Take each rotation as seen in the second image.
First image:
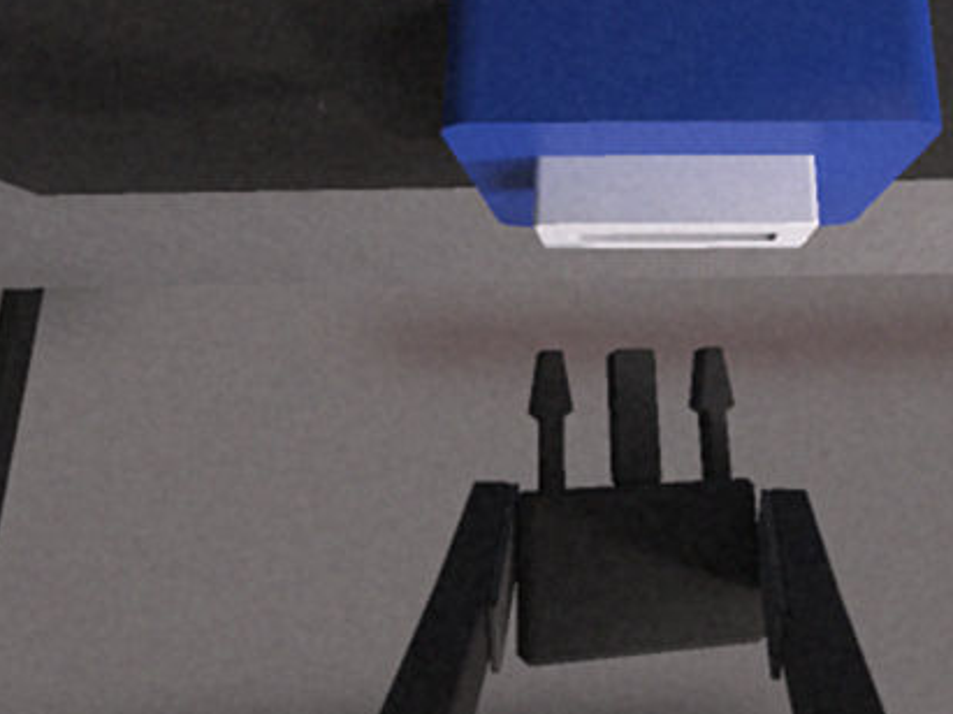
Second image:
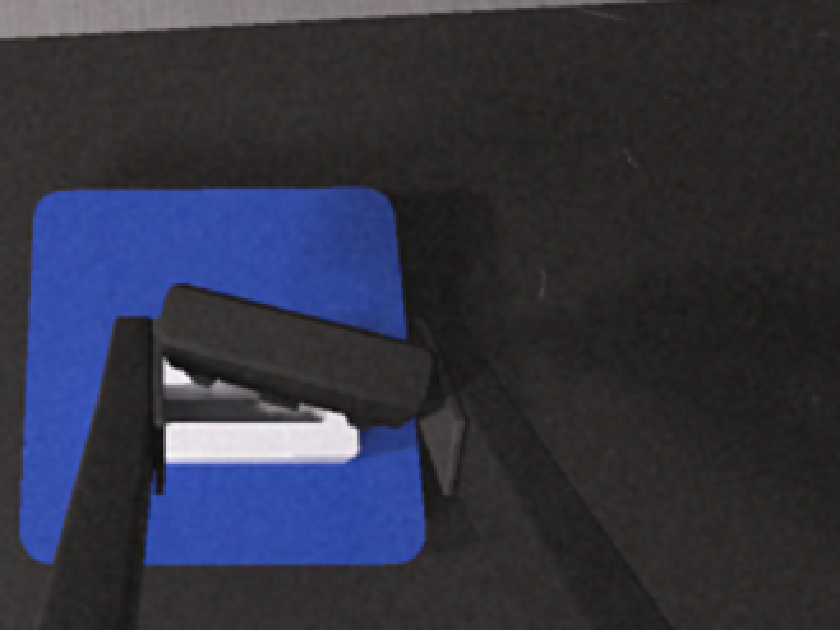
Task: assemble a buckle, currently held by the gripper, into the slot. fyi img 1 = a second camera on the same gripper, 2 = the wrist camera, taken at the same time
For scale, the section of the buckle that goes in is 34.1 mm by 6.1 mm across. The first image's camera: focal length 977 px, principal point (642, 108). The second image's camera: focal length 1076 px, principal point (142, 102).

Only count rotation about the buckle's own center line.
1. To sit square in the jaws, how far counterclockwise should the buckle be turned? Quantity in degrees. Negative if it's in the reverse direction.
+15.6
